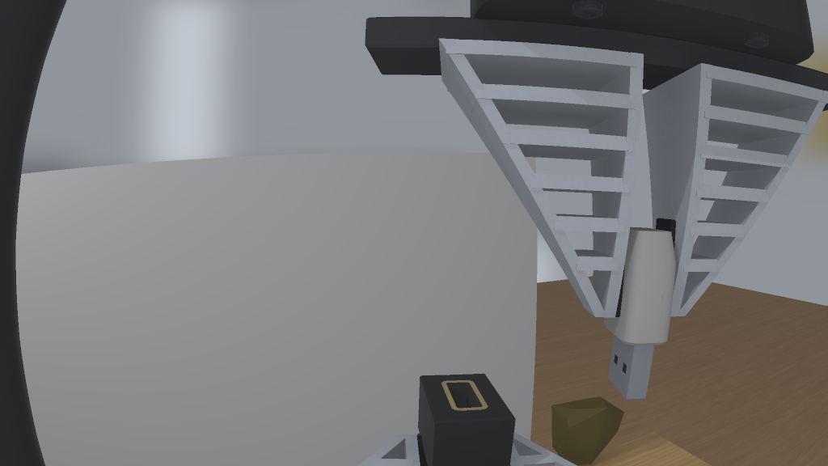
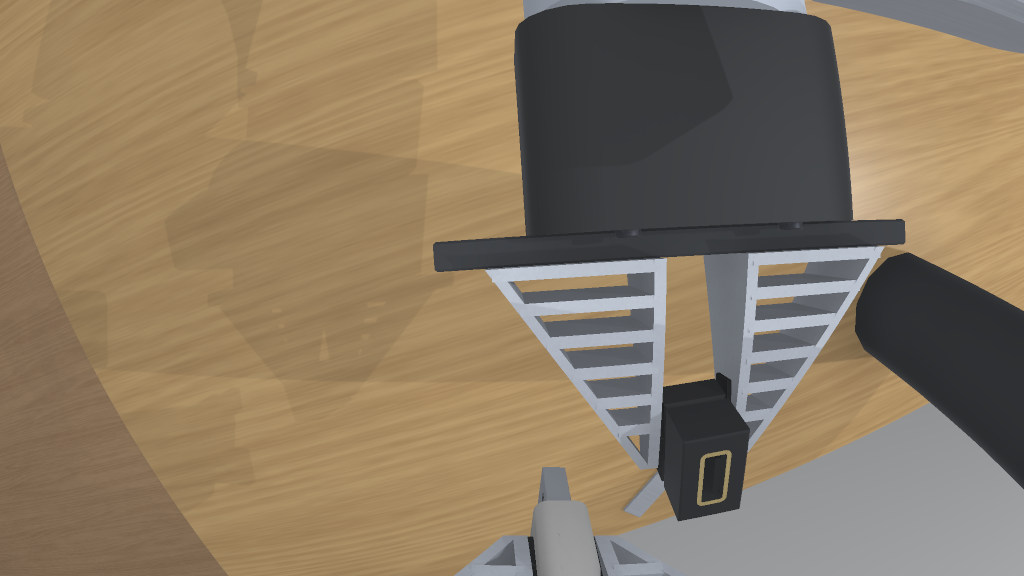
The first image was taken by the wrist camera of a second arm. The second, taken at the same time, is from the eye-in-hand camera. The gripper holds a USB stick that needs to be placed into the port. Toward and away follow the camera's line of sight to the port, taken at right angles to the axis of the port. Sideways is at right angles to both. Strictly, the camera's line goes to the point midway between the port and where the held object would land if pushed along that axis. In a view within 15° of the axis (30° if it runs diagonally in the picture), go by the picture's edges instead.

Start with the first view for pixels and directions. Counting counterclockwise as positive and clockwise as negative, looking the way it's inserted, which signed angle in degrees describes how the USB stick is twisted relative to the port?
-10°
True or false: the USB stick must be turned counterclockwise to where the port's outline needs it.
True
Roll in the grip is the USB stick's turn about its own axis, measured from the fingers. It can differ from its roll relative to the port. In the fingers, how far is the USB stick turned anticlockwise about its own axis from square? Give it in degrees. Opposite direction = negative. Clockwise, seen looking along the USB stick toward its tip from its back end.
0
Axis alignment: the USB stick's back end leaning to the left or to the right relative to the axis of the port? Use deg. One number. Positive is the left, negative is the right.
0
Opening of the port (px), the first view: [463, 394]
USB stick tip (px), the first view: [626, 388]
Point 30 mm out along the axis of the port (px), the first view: [471, 242]
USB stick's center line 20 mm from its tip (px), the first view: [638, 295]
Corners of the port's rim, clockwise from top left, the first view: [445, 382], [468, 382], [483, 407], [457, 408]
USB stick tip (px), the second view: [550, 489]
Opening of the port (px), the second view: [713, 478]
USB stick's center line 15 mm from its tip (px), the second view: [558, 542]
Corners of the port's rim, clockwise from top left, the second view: [704, 457], [727, 453], [722, 498], [700, 502]
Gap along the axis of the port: 0.1 mm
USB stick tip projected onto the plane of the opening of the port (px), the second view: [550, 489]
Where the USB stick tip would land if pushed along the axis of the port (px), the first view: [625, 389]
